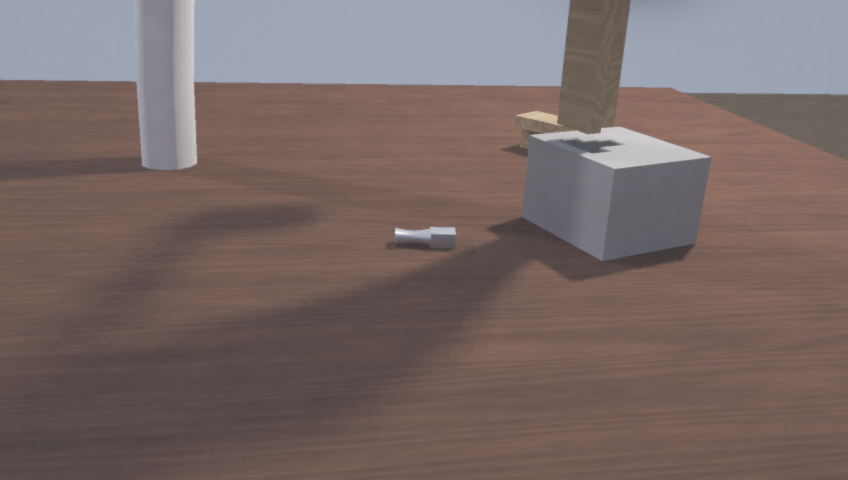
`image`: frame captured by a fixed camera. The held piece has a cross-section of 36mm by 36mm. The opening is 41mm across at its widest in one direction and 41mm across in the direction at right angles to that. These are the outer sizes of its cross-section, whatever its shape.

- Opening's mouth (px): (595, 144)
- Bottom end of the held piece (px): (590, 127)
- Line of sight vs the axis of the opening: 76.5°
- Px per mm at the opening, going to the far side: 0.3
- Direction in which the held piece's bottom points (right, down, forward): [-0.04, 0.93, 0.36]
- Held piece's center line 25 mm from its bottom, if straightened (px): (594, 94)
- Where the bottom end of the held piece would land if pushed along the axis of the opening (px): (588, 142)

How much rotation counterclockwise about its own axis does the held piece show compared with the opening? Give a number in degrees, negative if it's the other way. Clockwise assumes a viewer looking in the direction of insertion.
0.8

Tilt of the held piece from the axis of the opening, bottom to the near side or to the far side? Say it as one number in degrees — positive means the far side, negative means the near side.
0.0

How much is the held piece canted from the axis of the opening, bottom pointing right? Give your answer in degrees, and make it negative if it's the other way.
0.0

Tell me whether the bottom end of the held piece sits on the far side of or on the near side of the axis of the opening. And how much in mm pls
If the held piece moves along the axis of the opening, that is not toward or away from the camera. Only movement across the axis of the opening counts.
Unclear from this view: somewhere between 5.0 mm to the near side and 9.0 mm to the far side. A closer look or another angle would help.

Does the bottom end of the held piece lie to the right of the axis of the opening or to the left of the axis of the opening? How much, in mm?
5.3 mm left

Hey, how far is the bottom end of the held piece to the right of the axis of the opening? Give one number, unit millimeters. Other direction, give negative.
-5.3
